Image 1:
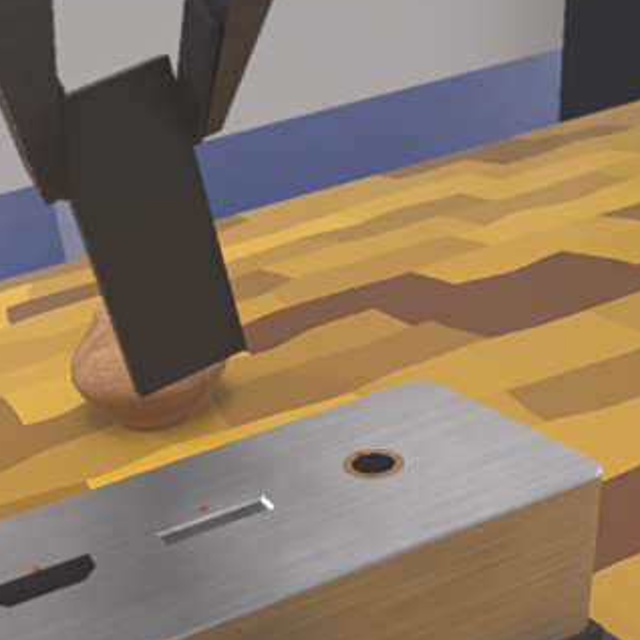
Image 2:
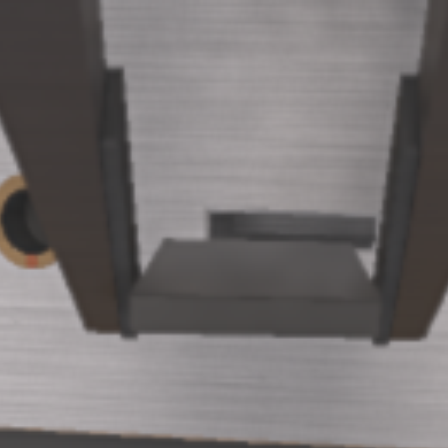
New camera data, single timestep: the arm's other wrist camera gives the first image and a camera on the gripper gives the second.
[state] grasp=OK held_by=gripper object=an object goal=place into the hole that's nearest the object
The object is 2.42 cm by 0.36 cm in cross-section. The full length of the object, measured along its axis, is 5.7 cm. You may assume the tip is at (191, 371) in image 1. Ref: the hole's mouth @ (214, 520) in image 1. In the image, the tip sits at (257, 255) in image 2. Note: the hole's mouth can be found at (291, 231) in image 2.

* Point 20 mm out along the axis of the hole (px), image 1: (202, 441)
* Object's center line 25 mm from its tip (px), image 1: (156, 256)
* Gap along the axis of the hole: 35.9 mm
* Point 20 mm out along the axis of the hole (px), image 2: (274, 243)
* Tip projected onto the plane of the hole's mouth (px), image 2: (290, 232)
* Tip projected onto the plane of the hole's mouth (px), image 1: (215, 519)
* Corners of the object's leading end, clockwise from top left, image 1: (135, 393), (240, 344), (248, 349), (141, 399)
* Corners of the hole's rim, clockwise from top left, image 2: (209, 211), (376, 217), (374, 250), (209, 244)
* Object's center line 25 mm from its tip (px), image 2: (256, 277)
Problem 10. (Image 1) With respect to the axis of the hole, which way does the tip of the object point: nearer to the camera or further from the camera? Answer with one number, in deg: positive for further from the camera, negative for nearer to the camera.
3
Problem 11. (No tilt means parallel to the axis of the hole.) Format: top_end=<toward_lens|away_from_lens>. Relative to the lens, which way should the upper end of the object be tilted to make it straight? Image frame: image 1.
top_end=away_from_lens
